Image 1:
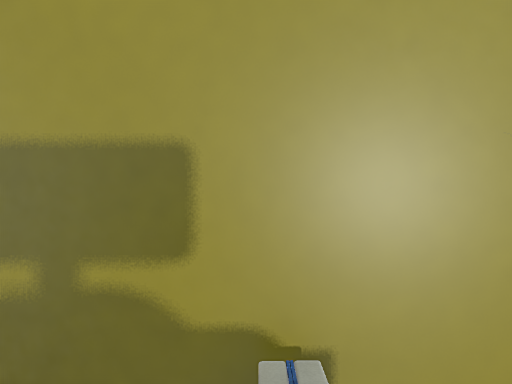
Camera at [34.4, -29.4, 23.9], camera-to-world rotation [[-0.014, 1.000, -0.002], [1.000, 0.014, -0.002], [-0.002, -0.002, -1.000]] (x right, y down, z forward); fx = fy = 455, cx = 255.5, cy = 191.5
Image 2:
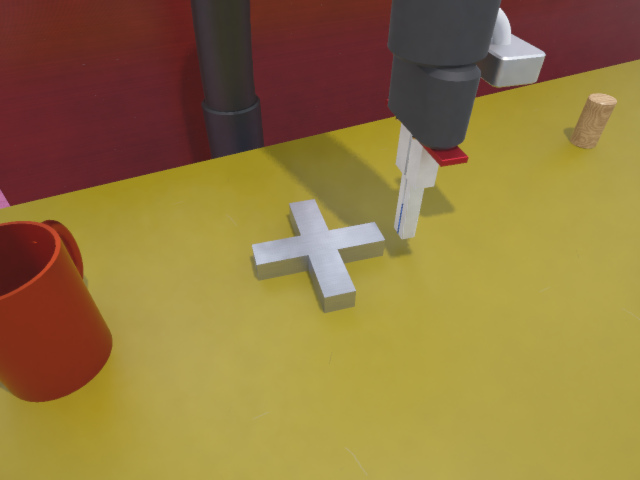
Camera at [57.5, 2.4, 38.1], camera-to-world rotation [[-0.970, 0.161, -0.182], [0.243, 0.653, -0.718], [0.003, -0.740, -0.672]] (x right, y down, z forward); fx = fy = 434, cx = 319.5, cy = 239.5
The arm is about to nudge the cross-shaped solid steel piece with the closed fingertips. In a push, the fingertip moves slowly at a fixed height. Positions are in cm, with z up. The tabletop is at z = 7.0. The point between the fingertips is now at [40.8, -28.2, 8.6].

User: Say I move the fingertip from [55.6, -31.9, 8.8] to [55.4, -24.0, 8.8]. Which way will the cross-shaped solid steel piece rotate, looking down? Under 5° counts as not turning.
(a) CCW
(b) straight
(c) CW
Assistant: a
